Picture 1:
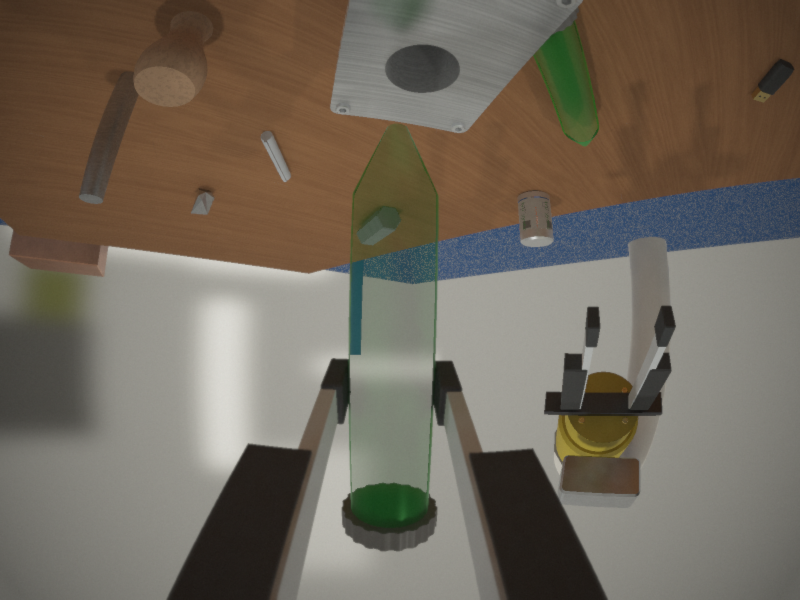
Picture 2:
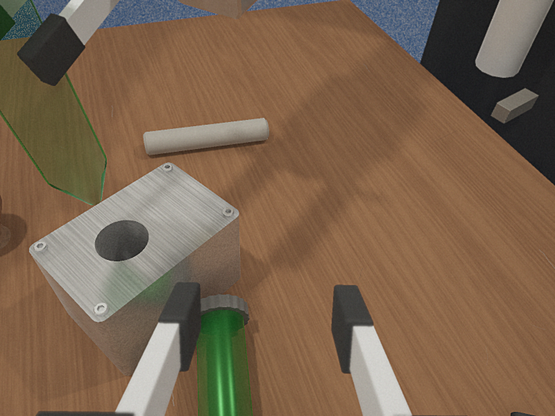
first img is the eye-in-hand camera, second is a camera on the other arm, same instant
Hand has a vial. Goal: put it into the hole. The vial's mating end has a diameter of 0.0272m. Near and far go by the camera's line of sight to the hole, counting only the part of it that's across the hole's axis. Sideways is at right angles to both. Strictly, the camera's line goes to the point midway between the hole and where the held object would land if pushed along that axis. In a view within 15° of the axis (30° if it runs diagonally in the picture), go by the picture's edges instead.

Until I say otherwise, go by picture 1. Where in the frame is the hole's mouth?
(422, 70)

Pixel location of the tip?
(397, 128)

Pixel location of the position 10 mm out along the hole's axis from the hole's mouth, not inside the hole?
(422, 89)

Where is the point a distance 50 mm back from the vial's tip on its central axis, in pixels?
(393, 275)

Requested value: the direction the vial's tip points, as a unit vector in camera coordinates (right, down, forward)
[0.02, -1.00, -0.01]

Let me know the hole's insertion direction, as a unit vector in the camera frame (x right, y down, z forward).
[0.02, -0.99, 0.11]

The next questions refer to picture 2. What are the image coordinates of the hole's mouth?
(122, 239)

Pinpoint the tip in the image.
(94, 199)

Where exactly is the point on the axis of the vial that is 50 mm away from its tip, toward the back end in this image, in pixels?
(51, 123)

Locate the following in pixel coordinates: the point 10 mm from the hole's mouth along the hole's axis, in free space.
(117, 227)

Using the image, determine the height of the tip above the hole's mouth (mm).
27.3 mm

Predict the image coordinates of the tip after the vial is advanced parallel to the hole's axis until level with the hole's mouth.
(108, 234)

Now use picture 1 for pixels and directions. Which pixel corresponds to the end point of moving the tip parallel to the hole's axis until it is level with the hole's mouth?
(398, 71)

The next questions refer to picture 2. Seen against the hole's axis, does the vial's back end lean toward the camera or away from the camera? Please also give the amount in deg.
Toward, 4°

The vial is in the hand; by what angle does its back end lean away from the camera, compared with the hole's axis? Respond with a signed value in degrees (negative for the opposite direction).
-4

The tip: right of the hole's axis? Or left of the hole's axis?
Left

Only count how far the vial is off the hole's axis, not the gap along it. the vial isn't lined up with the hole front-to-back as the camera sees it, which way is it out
back, away from the camera

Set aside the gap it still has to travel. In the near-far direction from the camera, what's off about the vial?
It's too far from the camera.

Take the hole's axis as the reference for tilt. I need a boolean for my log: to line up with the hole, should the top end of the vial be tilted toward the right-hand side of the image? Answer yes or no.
yes

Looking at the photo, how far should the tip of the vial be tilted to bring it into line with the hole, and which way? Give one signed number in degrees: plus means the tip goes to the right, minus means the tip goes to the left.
-6°
